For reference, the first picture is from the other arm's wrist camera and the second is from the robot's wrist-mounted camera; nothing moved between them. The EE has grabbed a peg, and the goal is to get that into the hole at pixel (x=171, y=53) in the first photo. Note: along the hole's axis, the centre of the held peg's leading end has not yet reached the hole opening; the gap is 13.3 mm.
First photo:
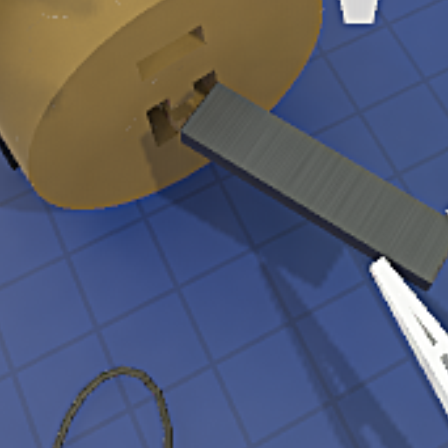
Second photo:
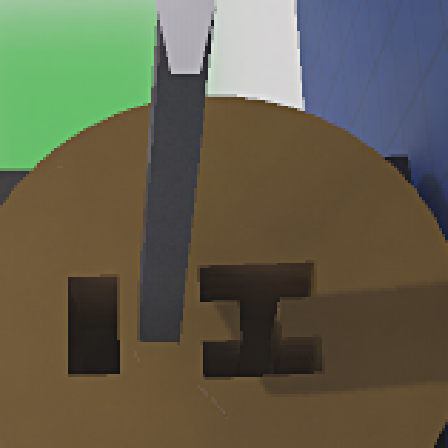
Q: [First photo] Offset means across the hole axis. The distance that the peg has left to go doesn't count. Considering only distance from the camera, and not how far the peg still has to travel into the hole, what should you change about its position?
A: Move it closer to the camera

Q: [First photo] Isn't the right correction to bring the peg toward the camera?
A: Yes

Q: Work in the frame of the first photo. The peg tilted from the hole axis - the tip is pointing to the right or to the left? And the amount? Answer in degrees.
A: 21° left

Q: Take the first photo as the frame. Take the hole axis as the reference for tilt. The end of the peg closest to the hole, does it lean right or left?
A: It leans left.

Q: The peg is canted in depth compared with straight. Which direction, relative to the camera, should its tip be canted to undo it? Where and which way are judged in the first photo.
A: Away from the camera

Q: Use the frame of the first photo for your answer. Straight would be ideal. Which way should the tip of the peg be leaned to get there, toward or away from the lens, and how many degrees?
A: Away from the lens, 10°

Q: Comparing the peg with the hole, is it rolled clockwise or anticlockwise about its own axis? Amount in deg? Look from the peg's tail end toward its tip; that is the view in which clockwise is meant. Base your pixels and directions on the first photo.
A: 2° clockwise
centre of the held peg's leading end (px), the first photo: (197, 110)
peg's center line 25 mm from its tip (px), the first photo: (269, 154)
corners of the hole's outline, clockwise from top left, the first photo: (136, 63), (201, 24), (205, 43), (142, 81)
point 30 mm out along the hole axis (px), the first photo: (228, 128)
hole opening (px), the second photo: (93, 324)
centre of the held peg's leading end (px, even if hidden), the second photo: (158, 307)
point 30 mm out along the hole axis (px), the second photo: (81, 273)
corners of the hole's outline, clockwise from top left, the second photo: (68, 276), (118, 275), (119, 374), (68, 375)
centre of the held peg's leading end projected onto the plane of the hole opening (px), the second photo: (159, 328)
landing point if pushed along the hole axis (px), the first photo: (174, 78)
